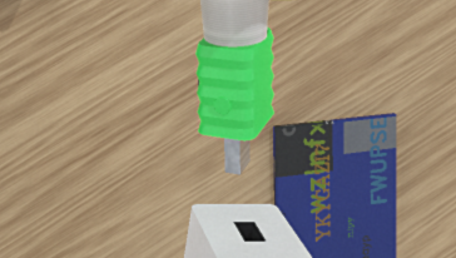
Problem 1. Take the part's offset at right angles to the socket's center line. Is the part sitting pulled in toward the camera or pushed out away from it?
Pushed out away from the camera, 10.2 mm.
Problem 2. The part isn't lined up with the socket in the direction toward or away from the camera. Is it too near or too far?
Too far
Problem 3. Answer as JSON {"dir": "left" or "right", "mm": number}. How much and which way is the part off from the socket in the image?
{"dir": "left", "mm": 3.3}
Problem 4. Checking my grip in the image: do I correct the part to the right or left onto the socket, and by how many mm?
Right, 3.3 mm
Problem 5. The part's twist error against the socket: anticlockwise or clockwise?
The twist error is clockwise.
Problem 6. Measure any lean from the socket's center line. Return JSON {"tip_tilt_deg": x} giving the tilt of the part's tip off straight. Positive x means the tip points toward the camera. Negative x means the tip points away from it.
{"tip_tilt_deg": -4}
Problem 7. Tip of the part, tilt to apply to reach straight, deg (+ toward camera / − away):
4°
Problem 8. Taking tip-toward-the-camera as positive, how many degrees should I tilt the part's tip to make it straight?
4 degrees
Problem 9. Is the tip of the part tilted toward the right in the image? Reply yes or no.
yes
